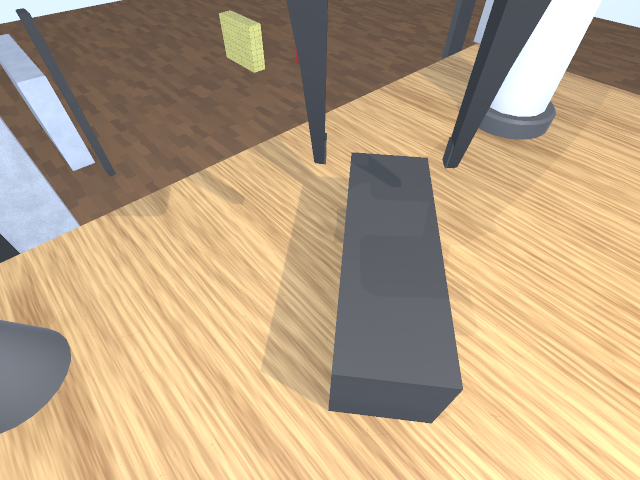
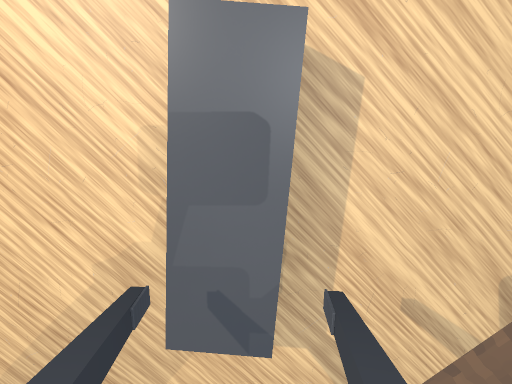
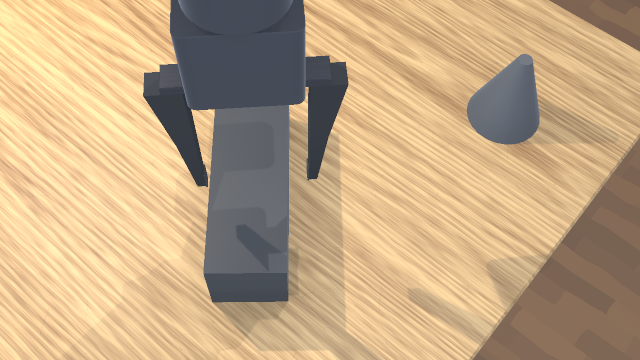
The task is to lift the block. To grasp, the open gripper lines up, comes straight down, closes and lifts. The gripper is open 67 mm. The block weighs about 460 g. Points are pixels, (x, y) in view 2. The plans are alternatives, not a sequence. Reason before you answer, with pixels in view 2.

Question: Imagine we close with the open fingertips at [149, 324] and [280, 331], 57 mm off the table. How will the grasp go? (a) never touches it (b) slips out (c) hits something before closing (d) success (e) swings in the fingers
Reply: Way in: clear.
Between the pads: nothing. They close 2 mm short of it.
Answer: a

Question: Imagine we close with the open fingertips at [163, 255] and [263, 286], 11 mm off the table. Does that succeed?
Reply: Way in: a finger hits the block at [267, 324].
Answer: No
